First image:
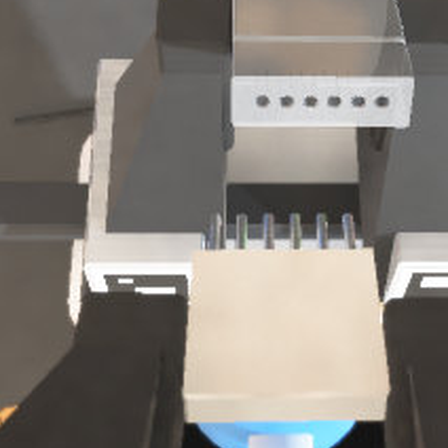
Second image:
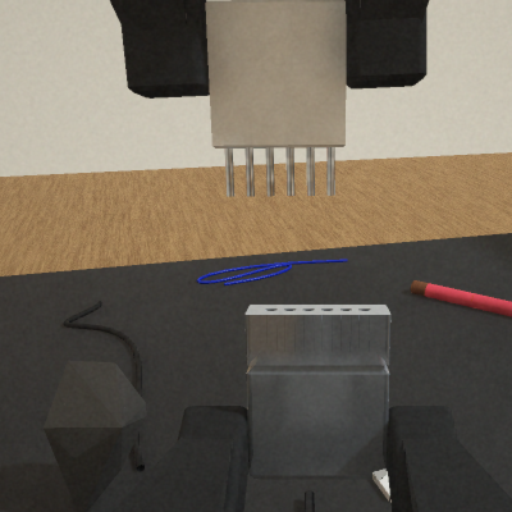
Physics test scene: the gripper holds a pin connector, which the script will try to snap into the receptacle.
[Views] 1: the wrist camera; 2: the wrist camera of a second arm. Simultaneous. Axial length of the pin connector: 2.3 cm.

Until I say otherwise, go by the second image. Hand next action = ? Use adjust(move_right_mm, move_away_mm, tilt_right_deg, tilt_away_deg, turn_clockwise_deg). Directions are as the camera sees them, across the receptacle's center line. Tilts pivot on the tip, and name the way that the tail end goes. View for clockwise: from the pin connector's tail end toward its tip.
adjust(4.8, 2.7, 1, 1, 1)

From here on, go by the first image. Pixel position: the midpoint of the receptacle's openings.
(322, 102)

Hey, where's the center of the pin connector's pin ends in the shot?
(281, 217)

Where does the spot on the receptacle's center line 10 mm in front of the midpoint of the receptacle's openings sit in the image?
(328, 159)

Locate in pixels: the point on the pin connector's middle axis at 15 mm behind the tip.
(284, 337)

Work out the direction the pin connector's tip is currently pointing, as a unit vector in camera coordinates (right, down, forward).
[-0.03, -0.64, 0.77]

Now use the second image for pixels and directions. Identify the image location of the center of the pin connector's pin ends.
(280, 195)

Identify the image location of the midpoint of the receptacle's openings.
(317, 309)

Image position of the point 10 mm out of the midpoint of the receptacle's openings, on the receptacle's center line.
(317, 235)

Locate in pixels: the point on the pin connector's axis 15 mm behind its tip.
(278, 70)

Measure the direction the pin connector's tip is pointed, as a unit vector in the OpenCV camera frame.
[0.01, 0.97, 0.23]

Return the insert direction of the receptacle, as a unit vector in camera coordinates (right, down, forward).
[0.00, 0.98, 0.20]

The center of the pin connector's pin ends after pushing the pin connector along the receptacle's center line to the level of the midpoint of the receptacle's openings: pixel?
(282, 314)

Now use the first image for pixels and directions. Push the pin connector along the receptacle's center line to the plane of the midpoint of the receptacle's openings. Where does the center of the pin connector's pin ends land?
(277, 123)
